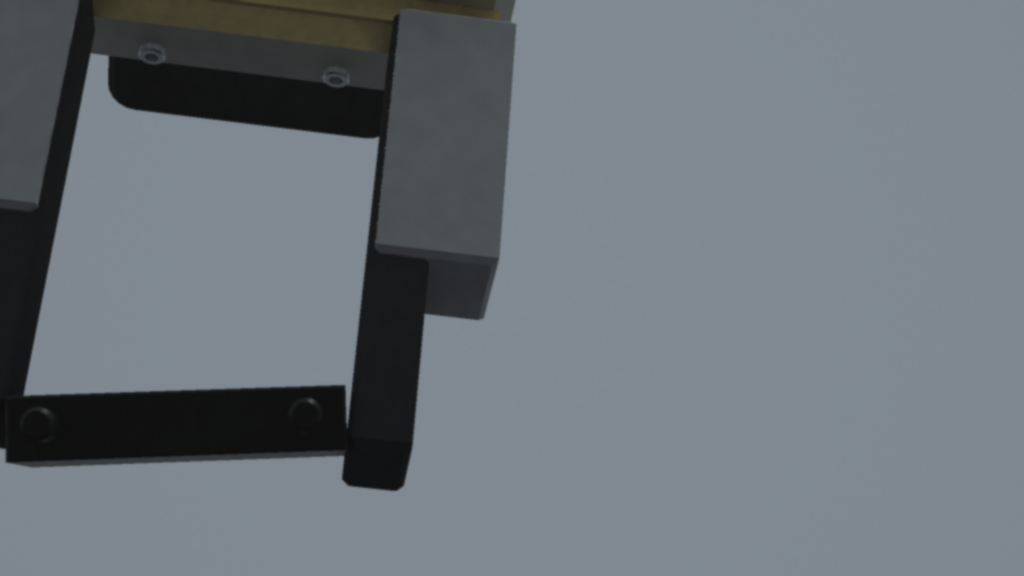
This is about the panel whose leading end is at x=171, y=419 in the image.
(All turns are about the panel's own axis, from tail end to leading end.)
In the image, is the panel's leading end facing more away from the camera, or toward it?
Toward
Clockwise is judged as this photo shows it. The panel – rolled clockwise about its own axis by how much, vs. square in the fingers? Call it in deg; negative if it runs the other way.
-8.4
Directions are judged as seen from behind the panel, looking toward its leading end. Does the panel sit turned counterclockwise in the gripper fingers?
No
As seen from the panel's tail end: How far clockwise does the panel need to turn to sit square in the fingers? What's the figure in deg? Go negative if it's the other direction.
-8.4
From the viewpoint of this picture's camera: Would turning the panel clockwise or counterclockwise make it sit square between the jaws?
Clockwise
